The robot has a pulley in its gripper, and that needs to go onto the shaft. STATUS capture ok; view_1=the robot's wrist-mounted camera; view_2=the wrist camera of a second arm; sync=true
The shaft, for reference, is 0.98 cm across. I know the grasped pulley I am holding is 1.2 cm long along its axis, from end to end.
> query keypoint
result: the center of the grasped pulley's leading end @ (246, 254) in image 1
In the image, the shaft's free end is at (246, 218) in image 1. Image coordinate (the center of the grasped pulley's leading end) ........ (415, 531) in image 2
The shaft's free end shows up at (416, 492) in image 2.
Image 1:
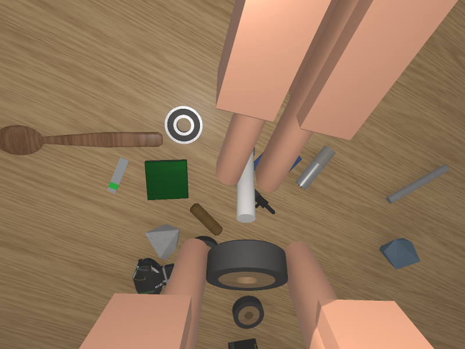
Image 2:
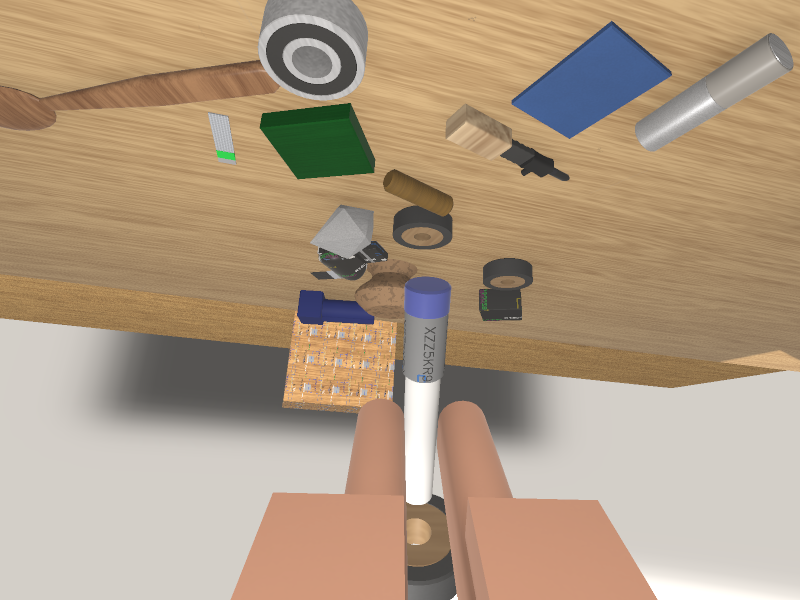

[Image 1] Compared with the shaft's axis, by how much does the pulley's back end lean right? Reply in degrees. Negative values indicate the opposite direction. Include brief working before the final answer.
Leading end at (246, 254)
10 mm back along its center line: (246, 275)
If it were straight, that would be at (246, 275)
The difference has a component of 0.0 px left
At about 2.2 px/mm, that's 0.0 / 2.2 = 0.0 mm
Its back end leans asin(0.0 / 10) = 0° that way
Answer: 0
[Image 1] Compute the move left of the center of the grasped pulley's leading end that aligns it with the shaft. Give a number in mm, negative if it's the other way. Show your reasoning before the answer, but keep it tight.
Leading end at (246, 254), shaft at (246, 218)
Gap along the axis ≈ 18.1 mm
Pushed straight on, it lands at (246, 219)
Its miss has a component of 0.1 px right
Scale that way ≈ 1.95 px/mm
Offset = 0.1 / 1.95 = 0.1 mm
Answer: 0.1
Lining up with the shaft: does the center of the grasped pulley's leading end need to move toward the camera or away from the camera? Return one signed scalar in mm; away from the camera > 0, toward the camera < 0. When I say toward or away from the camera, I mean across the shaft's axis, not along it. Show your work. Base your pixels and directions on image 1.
Image 1: leading end at (246, 254), shaft at (246, 218)
Image 2: leading end at (415, 531), shaft at (416, 492)
Let g be the gap along the axis, d the offset away from image 1's camera, and s the offset to the right in image 1
s ≈ 0.0 mm
In image 1 it looks 16.8 mm out along the axis: 0.89 g + 0.46 d = 16.8
In image 2 it looks 11.8 mm out along the axis: 0.71 g - 0.68 d + 0.18 s = 11.8
Solving: g = 18.1 mm, d = 1.5 mm
Answer: -1.5
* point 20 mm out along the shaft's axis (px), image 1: (246, 257)
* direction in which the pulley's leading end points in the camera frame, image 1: [0.02, -0.80, 0.60]
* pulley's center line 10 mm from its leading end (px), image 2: (414, 552)
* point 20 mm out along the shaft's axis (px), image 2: (414, 539)
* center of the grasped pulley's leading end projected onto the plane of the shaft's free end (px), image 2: (418, 489)
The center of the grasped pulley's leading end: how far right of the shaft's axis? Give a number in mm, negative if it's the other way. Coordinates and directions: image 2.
0.4
